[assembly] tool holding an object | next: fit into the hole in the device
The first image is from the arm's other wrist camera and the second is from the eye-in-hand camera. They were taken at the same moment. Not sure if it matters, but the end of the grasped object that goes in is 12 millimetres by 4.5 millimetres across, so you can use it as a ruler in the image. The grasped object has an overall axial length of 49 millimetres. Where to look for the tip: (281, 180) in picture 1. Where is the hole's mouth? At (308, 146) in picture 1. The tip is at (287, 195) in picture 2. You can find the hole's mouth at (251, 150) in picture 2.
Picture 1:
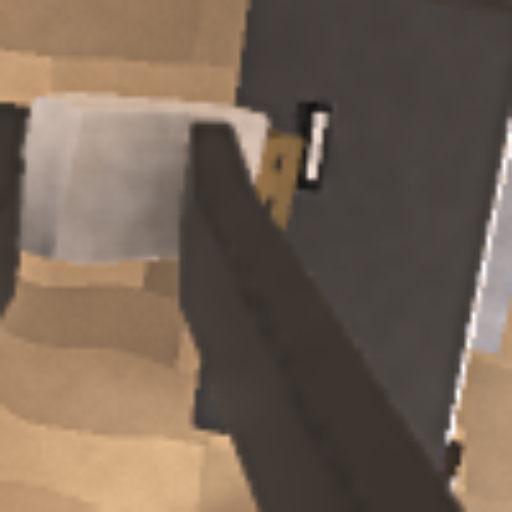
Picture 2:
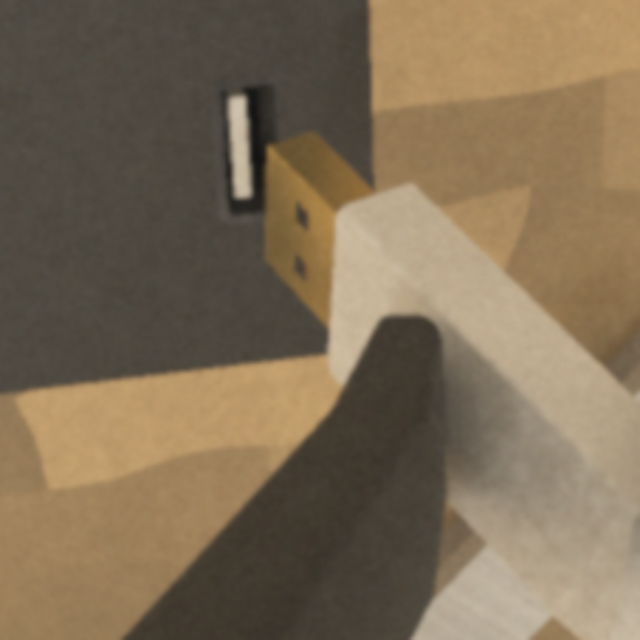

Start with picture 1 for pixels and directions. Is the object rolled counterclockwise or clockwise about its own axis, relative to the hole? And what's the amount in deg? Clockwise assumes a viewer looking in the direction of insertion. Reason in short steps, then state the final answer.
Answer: Across its tip, its midline runs from (271, 225) to (291, 134)
Matched to the hole, that would run from (271, 225) to (291, 134)
So it's rolled about 0°
Answer: 0 deg
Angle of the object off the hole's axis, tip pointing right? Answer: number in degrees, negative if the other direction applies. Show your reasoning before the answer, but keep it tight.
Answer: Tip at (281, 180)
30 mm back along its center line: (148, 179)
If it were straight, that would be at (230, 255)
The difference has a component of 90.0 px left
At about 8.67 px/mm, that's 90.0 / 8.67 = 10.4 mm
Its rear end leans asin(10.4 / 30) = 20° that way, so its tip points right
Answer: 20
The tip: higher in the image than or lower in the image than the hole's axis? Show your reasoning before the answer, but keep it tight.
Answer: Tip at (281, 180), hole at (308, 146)
Gap along the axis ≈ 12.2 mm
Pushed straight in, it lands at (298, 155)
Its miss has a component of 9.4 px down in the image
Scale that way ≈ 7.11 px/mm
Offset = 9.4 / 7.11 = 1.3 mm
Answer: Lower
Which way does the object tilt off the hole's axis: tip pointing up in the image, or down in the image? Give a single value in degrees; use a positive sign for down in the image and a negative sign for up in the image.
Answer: 14
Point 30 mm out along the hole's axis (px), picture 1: (264, 212)
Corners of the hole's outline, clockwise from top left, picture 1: (297, 99), (332, 106), (319, 192), (284, 185)
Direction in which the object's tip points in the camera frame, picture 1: [0.59, -0.02, 0.81]
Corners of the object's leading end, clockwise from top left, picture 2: (265, 144), (313, 129), (308, 243), (262, 260)
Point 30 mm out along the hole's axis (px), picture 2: (312, 317)
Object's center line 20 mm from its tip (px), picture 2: (423, 335)
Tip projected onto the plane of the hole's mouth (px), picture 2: (264, 134)
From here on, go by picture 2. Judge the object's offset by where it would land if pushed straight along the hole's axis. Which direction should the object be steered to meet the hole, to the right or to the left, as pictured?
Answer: It should be steered to the left.
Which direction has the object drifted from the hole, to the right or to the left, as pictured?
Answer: It has drifted to the right.
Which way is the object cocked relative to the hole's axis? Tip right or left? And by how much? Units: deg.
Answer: 18 deg left
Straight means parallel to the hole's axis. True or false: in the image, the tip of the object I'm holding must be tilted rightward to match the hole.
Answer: True
